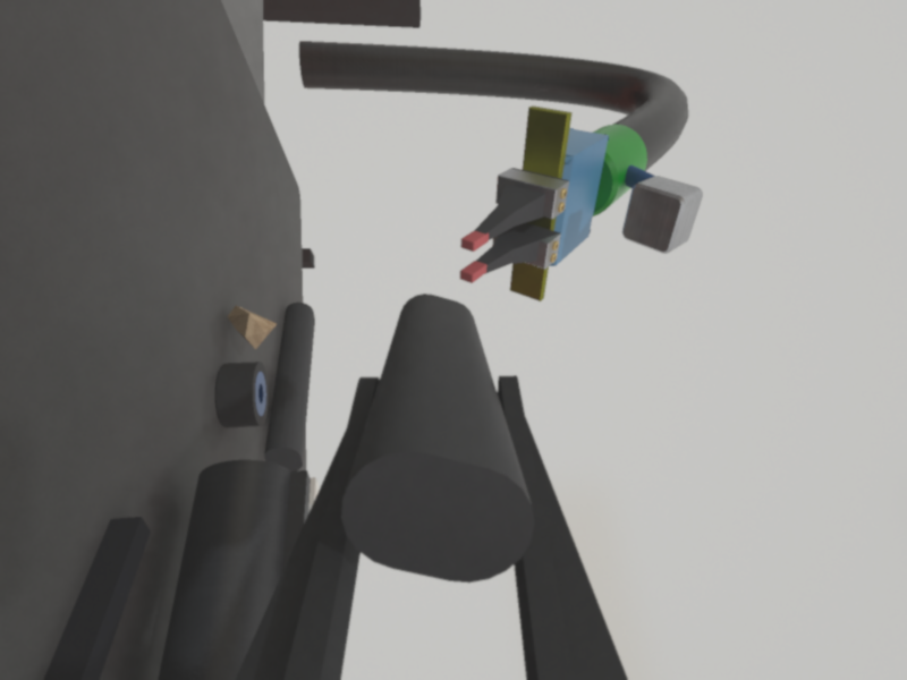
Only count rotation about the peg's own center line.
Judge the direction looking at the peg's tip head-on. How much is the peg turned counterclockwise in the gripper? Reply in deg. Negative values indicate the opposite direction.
+17
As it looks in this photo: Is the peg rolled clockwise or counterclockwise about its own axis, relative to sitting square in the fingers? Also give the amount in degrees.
clockwise, 17°
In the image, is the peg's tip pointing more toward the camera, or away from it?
away
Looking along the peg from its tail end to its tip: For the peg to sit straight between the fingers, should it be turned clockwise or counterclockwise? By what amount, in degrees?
counterclockwise, 17°
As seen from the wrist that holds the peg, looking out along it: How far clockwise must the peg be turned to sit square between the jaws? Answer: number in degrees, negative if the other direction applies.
-17
